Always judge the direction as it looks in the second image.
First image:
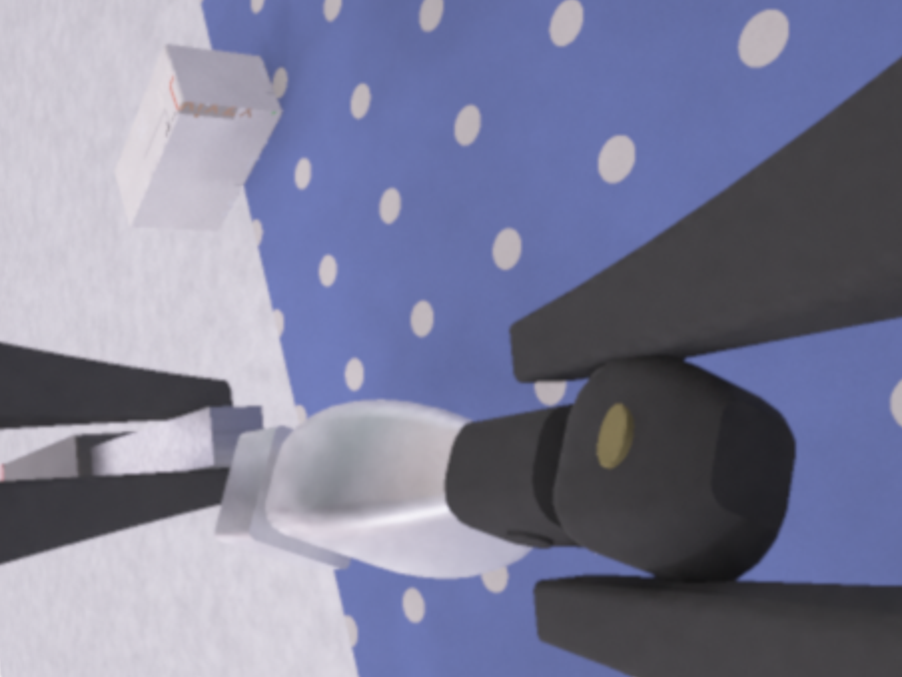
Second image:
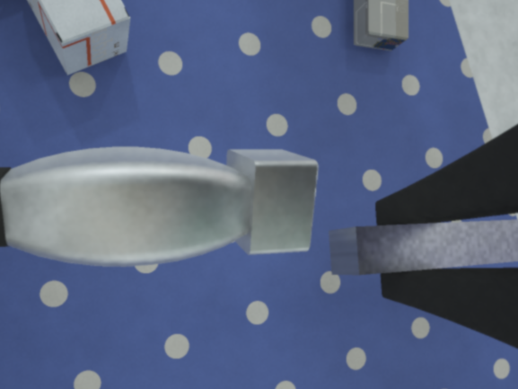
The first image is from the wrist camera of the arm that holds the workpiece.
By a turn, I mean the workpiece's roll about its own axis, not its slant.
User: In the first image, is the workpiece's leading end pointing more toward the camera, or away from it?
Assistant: away
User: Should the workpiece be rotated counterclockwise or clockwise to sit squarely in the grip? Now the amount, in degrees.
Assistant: 21.3° counterclockwise
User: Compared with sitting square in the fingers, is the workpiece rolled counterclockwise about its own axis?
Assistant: no
